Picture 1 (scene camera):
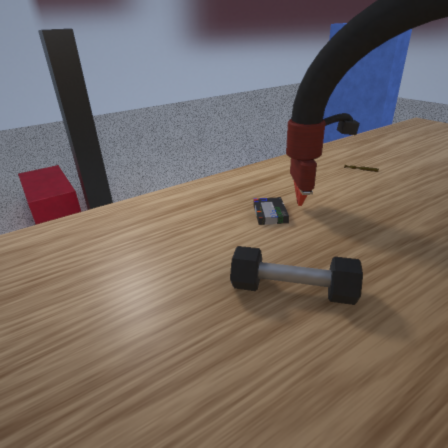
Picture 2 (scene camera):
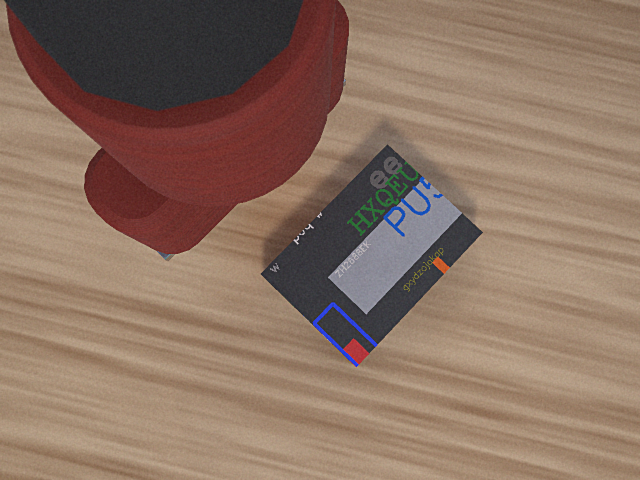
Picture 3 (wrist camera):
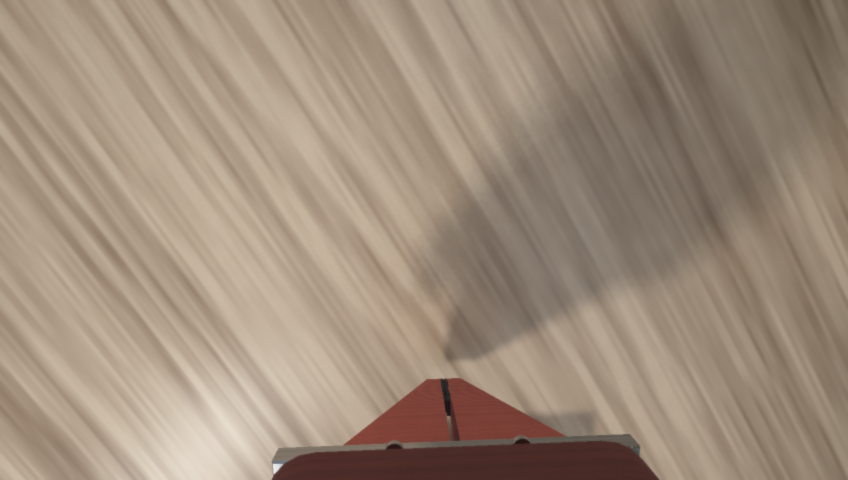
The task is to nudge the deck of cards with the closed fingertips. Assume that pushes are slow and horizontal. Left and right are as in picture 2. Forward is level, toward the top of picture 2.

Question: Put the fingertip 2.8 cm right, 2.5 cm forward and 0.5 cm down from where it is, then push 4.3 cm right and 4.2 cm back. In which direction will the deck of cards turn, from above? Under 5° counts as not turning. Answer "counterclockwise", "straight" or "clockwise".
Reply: clockwise
